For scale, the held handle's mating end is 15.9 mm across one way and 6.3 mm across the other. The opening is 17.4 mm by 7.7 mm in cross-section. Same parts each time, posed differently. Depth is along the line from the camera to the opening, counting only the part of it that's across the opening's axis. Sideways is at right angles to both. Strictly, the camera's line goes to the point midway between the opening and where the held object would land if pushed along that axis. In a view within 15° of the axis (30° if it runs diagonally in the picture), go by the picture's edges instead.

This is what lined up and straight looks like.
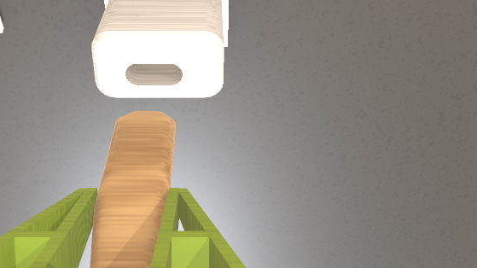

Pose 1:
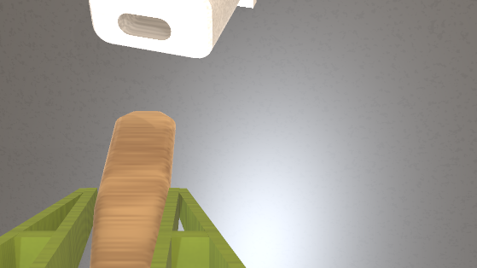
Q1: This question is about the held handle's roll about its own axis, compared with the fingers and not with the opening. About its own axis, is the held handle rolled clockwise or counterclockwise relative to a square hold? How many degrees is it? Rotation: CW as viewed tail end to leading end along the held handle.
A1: 0°
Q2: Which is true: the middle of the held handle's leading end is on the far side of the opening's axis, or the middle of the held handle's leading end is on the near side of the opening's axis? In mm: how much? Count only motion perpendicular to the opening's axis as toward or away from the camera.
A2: far side, 3.1 mm
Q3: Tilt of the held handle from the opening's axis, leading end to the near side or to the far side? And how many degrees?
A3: far side, 15°
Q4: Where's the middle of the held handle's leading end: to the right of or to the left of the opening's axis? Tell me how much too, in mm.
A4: right, 15.3 mm
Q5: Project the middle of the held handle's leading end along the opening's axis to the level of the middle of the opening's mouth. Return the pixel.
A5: (181, 62)

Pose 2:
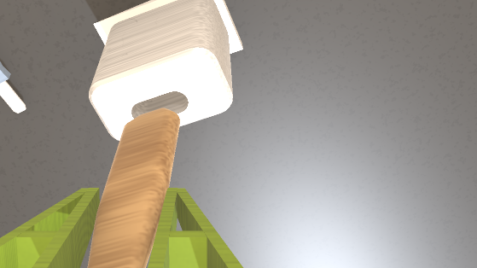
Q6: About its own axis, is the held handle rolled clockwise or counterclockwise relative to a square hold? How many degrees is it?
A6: counterclockwise, 23°
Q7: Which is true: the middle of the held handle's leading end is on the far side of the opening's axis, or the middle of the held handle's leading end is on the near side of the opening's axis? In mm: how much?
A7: near side, 4.4 mm
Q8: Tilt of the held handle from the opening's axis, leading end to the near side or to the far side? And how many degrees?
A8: near side, 1°
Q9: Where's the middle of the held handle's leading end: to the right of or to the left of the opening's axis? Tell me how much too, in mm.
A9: left, 1.2 mm
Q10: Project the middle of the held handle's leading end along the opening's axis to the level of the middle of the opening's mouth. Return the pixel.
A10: (157, 94)

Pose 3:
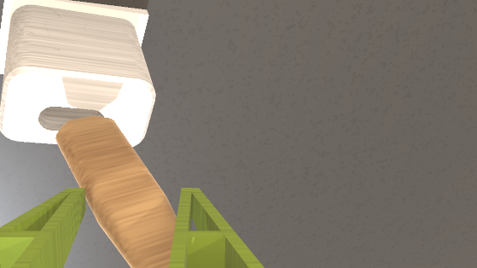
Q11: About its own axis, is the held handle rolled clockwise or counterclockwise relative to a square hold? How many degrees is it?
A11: clockwise, 6°
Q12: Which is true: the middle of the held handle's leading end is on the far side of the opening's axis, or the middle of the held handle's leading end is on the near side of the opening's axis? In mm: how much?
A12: near side, 0.6 mm
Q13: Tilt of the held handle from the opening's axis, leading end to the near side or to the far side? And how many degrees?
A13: 0°
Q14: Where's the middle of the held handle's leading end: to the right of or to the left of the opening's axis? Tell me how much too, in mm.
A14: right, 2.3 mm
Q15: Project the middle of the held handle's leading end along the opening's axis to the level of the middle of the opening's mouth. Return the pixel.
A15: (80, 117)

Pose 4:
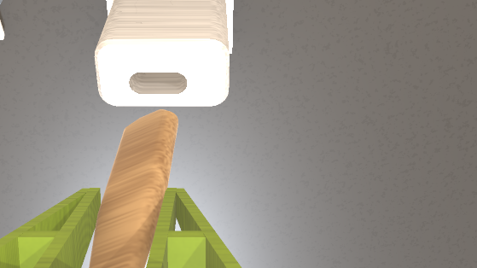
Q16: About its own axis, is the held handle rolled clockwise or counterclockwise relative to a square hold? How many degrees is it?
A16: counterclockwise, 28°
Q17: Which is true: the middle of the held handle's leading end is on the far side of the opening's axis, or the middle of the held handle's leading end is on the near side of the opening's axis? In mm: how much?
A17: far side, 0.1 mm
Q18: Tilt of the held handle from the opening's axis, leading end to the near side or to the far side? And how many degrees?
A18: far side, 1°
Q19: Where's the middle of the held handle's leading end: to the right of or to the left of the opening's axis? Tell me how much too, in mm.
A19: 0.0 mm
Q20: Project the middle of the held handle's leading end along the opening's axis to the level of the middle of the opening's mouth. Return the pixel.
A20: (158, 83)

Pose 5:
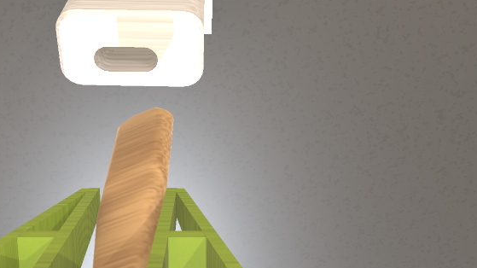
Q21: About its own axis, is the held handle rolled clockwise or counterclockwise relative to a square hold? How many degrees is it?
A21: counterclockwise, 26°
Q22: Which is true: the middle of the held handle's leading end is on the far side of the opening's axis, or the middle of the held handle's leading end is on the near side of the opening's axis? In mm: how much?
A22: far side, 10.8 mm
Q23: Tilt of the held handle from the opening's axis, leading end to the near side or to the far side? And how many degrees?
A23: 0°
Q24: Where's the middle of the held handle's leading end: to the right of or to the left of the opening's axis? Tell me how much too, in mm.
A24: right, 8.7 mm
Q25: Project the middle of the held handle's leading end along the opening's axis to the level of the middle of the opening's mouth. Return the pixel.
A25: (149, 98)

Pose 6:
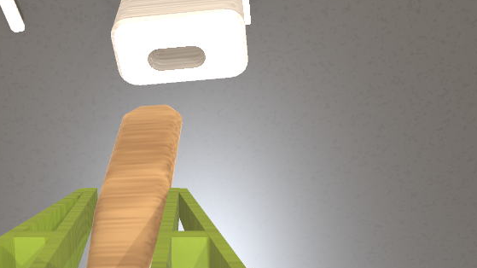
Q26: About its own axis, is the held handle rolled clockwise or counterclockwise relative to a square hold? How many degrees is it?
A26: counterclockwise, 7°
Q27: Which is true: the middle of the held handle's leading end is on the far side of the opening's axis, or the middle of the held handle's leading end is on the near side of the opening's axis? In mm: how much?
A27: far side, 3.7 mm
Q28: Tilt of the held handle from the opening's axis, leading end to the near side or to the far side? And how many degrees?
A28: near side, 2°
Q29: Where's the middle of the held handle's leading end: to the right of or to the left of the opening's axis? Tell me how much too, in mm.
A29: left, 4.3 mm
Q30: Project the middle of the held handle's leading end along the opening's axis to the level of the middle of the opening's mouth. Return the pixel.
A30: (160, 67)

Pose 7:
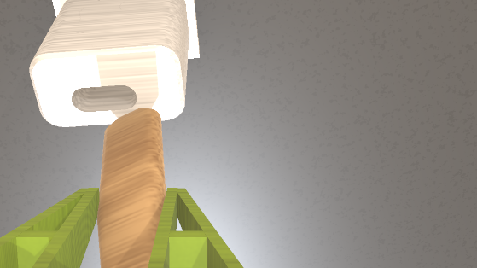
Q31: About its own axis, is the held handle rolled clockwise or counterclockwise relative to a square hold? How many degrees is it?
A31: counterclockwise, 25°
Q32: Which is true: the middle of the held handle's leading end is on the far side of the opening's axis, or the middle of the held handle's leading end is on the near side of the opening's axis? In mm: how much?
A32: far side, 3.4 mm
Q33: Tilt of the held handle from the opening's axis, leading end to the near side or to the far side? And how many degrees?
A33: far side, 2°
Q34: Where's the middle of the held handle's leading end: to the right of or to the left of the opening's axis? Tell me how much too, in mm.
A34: right, 8.6 mm
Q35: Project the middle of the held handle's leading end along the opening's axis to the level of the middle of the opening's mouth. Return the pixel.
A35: (133, 116)
